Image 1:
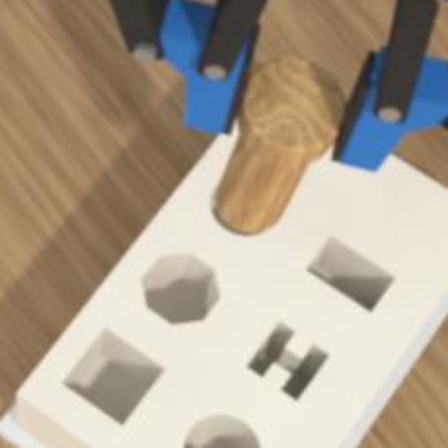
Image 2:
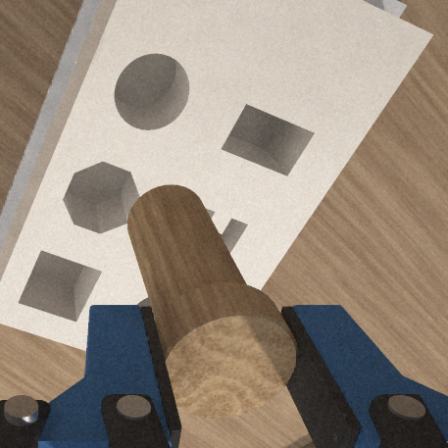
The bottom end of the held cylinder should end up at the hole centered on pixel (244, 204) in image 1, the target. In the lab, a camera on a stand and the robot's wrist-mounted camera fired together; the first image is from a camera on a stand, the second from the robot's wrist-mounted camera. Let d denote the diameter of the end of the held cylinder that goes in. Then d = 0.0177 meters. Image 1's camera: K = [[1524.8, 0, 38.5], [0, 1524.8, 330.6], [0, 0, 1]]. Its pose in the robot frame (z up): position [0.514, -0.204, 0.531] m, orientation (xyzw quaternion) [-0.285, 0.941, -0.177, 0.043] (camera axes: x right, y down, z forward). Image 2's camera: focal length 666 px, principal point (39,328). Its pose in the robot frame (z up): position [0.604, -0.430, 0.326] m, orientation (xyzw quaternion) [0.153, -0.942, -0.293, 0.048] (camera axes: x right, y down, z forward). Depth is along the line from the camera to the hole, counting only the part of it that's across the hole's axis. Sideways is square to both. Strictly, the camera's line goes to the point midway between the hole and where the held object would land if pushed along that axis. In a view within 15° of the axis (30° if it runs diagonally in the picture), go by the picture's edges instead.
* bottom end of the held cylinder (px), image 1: (250,200)
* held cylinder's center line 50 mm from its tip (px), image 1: (292,108)
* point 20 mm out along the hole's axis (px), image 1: (255,171)
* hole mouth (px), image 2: (151,93)
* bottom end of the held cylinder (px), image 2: (166,221)
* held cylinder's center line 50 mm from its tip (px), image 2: (224,359)
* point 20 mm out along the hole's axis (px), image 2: (163,116)
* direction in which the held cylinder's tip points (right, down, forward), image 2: [-0.04, -0.59, 0.81]
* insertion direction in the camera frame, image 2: [0.00, -0.57, 0.82]
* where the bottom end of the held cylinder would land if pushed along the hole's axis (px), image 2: (144,160)
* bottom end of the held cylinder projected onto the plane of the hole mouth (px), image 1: (229,261)
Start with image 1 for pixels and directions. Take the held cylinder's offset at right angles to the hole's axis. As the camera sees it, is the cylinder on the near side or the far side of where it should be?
the near side
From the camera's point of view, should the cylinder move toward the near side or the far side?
Toward the far side.
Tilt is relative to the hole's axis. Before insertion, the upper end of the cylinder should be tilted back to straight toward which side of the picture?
Left
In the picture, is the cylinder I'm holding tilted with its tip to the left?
Yes
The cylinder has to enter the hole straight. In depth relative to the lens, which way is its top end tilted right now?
Toward the lens
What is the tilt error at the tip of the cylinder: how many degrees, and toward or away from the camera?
2° away from the camera
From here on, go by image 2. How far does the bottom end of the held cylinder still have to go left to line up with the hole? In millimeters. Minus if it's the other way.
-8
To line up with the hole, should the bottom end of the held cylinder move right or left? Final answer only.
right
